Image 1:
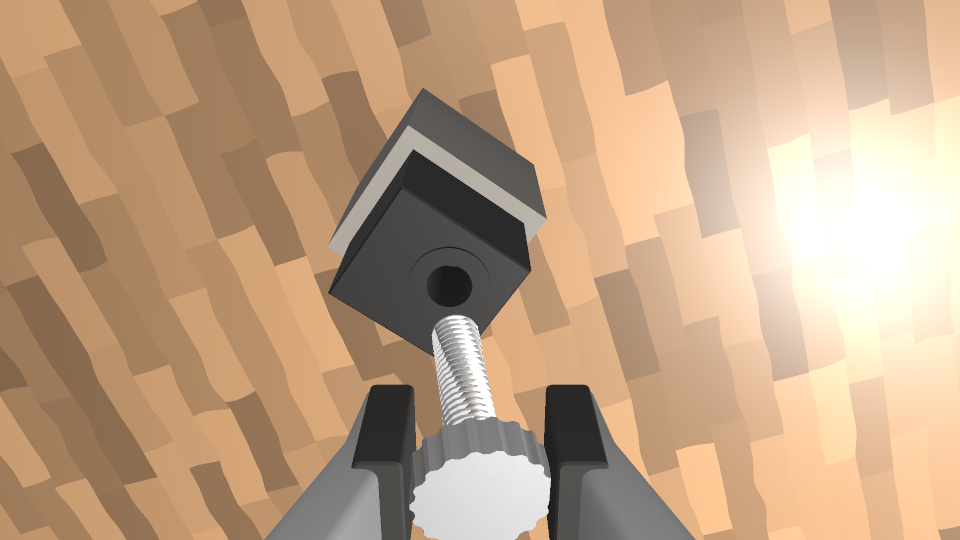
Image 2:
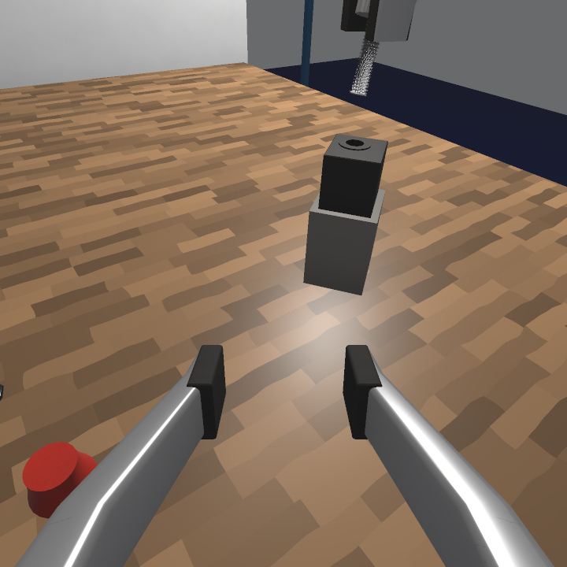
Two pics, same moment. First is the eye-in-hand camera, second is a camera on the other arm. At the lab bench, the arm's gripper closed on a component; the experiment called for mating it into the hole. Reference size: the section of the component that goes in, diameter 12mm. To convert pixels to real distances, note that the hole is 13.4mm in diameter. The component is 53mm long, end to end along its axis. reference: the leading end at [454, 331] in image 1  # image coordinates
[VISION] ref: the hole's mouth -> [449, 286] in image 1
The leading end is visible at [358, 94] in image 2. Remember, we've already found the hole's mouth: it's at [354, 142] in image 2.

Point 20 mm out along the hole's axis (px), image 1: [446, 316]
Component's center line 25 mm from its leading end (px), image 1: [466, 401]
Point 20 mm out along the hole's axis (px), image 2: [359, 114]
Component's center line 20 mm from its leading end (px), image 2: [366, 61]
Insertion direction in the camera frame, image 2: [-0.03, 0.76, 0.65]
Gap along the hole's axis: 32.3 mm
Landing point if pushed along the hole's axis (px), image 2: [351, 141]
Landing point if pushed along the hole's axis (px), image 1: [458, 280]

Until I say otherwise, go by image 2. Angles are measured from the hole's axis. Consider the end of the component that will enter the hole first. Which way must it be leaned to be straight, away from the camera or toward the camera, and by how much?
Away from the camera, 12°

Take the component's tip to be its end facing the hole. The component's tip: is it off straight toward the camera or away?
Toward, by 12°.

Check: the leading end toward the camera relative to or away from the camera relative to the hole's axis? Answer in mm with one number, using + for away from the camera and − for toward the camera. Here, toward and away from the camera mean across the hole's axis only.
1.4

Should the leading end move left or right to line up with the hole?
Right

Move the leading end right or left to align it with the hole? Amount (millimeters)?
2.8 mm right

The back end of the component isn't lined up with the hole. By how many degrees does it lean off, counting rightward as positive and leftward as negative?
+7°

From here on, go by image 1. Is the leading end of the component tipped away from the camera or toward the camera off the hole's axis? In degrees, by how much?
11 degrees toward
